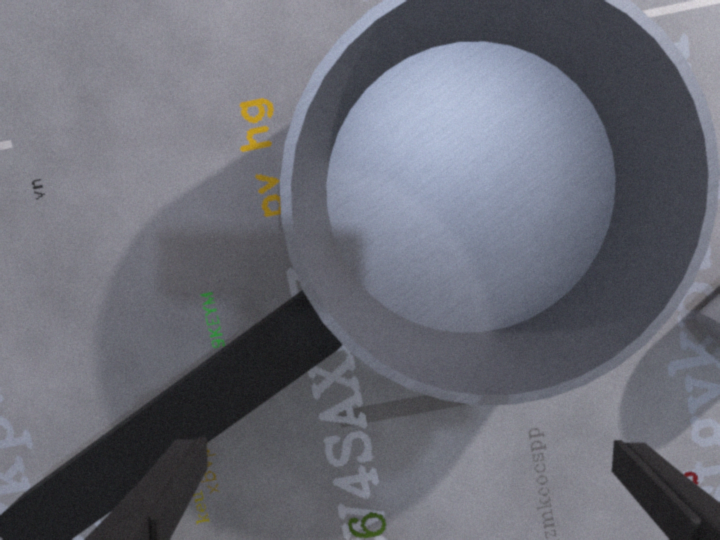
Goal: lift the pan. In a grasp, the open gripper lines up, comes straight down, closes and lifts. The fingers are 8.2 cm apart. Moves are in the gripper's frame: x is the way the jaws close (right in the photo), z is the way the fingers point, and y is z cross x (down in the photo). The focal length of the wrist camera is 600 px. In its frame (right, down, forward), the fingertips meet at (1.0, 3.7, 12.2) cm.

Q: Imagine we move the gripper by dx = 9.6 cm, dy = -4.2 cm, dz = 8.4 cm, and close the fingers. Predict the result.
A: It swings in the fingers, since they grip too far from its center of mass.

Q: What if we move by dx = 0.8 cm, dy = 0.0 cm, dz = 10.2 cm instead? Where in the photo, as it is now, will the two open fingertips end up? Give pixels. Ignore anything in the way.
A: (300, 328) and (521, 329)

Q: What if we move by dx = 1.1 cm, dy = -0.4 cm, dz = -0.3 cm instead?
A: (257, 440) and (674, 443)

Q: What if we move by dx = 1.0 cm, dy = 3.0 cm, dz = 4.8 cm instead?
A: (287, 477) and (570, 478)
